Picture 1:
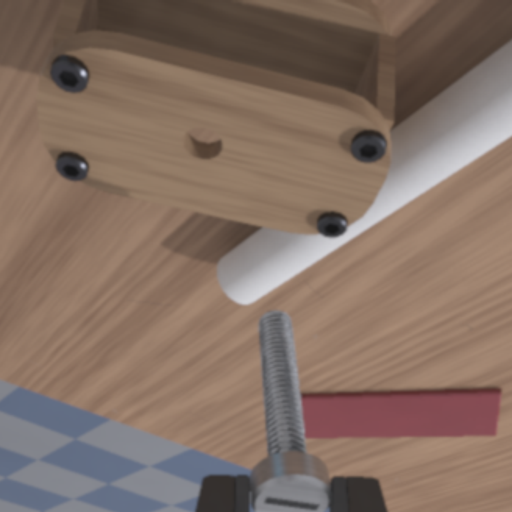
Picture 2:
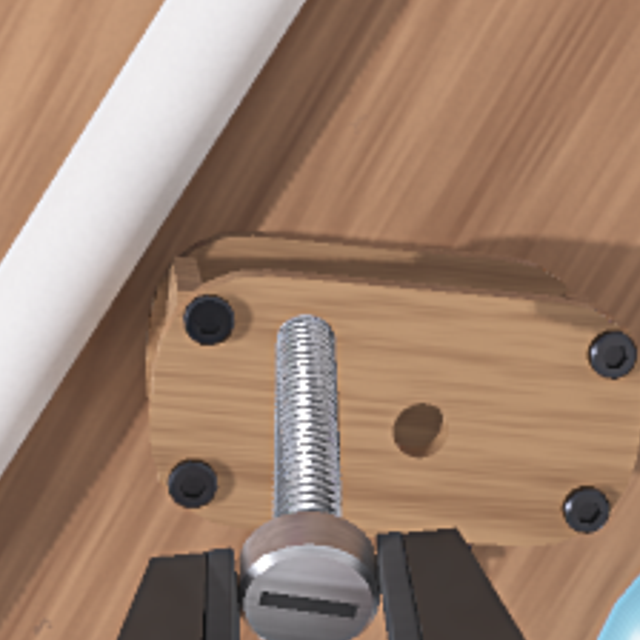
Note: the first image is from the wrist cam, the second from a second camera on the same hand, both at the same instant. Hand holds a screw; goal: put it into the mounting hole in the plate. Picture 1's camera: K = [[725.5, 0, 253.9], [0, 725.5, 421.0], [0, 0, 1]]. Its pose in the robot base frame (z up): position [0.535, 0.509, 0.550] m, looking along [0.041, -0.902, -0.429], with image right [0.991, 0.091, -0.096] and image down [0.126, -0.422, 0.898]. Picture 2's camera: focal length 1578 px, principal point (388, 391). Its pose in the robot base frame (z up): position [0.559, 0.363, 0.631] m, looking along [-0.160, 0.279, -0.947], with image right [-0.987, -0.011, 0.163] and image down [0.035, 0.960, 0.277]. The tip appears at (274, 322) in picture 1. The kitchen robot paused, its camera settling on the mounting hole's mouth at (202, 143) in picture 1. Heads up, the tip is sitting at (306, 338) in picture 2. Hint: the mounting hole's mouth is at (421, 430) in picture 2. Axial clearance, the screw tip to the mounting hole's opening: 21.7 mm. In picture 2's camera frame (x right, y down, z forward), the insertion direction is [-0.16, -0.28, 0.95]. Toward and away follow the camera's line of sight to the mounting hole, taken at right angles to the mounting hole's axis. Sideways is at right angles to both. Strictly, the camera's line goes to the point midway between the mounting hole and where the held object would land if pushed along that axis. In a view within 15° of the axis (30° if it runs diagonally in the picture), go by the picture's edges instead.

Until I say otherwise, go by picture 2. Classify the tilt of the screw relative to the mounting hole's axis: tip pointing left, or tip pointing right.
Right
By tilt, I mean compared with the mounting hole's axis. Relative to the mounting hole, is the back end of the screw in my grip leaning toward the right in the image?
No
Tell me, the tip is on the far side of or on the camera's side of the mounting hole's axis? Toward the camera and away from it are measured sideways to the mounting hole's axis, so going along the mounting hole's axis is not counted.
Camera's side
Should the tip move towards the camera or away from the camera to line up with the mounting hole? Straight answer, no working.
Away
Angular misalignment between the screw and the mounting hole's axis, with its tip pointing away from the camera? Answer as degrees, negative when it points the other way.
-13
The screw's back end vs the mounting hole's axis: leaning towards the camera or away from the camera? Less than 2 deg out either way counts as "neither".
Away
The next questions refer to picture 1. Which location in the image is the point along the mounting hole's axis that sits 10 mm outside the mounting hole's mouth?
(194, 189)
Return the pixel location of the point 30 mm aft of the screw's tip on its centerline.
(287, 452)
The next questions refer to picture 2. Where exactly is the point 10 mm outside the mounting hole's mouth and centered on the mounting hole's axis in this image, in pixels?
(437, 457)
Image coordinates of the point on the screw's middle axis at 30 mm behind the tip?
(307, 529)
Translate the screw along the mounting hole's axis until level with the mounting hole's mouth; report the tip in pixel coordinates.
(284, 291)
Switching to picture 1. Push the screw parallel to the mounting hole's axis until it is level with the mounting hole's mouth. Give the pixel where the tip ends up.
(284, 225)
